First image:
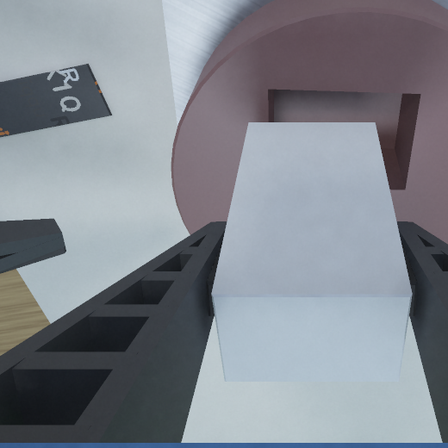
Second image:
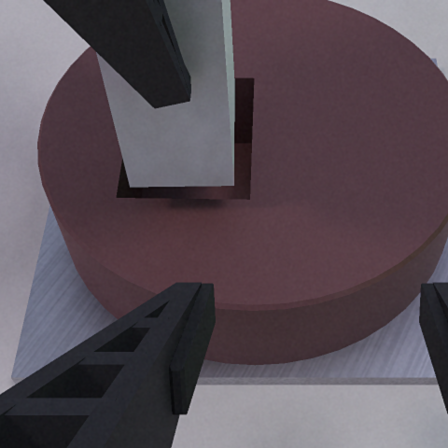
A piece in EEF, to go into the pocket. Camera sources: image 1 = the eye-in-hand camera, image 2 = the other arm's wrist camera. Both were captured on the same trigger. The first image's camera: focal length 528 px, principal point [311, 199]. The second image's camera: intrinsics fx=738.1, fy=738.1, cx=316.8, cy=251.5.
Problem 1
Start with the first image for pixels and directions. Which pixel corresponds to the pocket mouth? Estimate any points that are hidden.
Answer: [340, 142]
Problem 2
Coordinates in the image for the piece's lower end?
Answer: [311, 159]
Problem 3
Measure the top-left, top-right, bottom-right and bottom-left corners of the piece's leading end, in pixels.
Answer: [248, 121], [375, 121], [369, 194], [254, 194]
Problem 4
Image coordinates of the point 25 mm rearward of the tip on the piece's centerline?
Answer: [311, 224]
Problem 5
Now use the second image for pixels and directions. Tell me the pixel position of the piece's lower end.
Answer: [185, 133]
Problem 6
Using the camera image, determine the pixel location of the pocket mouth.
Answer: [189, 133]
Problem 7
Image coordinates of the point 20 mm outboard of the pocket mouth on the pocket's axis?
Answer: [180, 62]
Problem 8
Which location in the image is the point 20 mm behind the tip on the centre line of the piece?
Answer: [174, 55]
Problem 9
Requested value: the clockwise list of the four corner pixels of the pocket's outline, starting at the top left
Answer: [136, 75], [254, 78], [250, 199], [115, 197]
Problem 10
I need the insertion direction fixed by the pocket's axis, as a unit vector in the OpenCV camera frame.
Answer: [-0.05, 0.56, 0.83]
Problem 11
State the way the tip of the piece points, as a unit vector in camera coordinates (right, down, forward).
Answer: [-0.05, 0.56, 0.83]
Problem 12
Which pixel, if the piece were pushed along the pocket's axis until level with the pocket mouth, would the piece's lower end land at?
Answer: [189, 159]
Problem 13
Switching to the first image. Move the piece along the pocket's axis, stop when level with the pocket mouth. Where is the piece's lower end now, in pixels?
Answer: [311, 143]
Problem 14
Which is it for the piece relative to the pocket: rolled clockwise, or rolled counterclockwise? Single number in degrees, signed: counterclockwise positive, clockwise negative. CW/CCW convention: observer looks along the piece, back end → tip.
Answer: 2
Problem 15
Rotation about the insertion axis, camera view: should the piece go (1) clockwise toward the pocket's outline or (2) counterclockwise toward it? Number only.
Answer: 1
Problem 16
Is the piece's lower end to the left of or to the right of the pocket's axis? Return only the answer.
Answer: Left
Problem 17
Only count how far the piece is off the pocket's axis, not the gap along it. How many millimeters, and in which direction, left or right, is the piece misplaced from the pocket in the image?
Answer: 7.2 mm, left
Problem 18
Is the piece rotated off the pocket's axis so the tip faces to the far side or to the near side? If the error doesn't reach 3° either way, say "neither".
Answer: neither
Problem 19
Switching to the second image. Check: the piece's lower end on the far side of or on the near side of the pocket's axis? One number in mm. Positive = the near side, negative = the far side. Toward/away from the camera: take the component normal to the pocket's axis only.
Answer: 7.1
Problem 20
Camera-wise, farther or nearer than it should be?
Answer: Nearer
